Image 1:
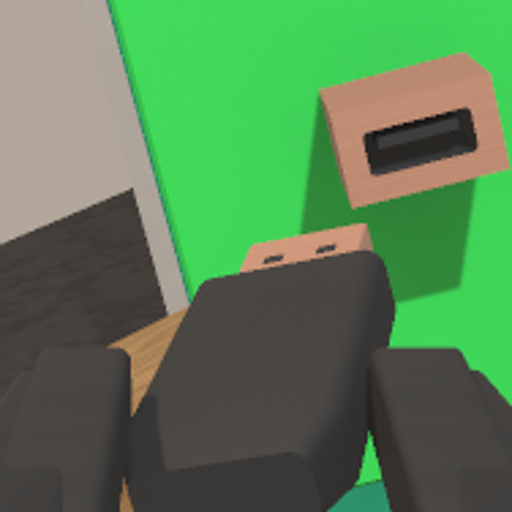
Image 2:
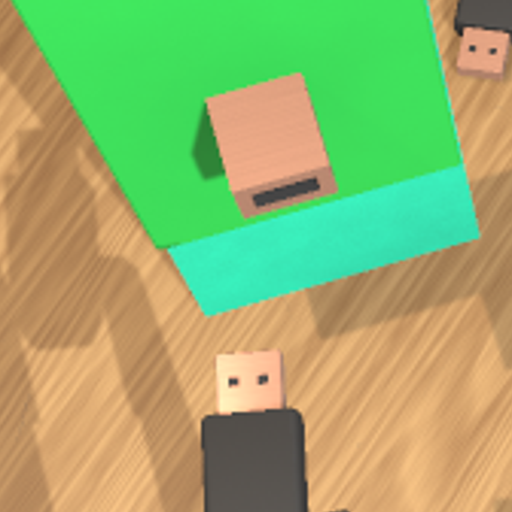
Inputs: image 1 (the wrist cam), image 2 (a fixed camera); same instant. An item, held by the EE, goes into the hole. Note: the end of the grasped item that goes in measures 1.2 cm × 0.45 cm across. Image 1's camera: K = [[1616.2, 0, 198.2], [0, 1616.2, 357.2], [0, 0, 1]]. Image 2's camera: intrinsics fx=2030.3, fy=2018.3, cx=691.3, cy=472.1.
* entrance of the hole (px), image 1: (420, 142)
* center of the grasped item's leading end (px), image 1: (313, 253)
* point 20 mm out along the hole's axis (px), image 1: (443, 175)
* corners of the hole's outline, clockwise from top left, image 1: (361, 134), (470, 106), (479, 150), (371, 177)
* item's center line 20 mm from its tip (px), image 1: (283, 336)
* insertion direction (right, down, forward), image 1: [0.01, -0.30, 0.95]
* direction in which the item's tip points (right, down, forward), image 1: [0.20, -0.43, 0.88]
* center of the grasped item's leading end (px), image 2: (249, 354)
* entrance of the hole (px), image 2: (286, 192)
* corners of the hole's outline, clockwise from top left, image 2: (250, 195), (316, 176), (321, 189), (256, 207)
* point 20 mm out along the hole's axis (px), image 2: (312, 283)
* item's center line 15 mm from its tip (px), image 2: (253, 432)
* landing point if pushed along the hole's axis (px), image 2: (212, 219)
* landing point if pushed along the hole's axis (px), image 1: (299, 193)
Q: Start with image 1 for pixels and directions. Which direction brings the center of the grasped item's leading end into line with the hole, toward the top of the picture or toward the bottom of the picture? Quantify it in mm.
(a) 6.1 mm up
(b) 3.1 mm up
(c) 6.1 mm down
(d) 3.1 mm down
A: a
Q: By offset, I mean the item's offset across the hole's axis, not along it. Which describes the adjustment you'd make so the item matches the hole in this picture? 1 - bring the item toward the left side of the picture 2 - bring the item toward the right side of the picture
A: 2
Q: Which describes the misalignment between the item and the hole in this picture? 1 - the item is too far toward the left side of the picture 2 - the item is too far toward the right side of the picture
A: 1
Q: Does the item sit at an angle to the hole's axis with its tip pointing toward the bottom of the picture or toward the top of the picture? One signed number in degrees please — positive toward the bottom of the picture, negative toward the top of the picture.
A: -8
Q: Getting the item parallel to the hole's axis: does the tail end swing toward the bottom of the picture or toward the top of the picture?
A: up
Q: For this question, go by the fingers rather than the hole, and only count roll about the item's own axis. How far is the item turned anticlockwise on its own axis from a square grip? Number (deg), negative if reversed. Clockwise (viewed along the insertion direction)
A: 16
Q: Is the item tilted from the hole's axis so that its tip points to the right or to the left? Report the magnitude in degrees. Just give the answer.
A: 11° right
